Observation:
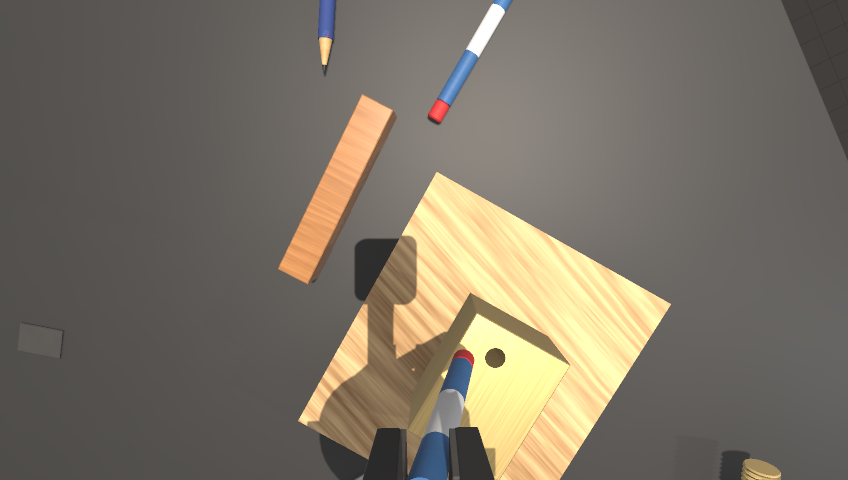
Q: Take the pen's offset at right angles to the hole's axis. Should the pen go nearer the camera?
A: No

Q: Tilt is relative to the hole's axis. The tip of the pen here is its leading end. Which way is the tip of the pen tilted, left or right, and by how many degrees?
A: Right, 8 degrees

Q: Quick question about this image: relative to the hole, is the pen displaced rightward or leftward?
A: It's displaced leftward.

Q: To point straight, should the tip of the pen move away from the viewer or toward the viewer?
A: toward
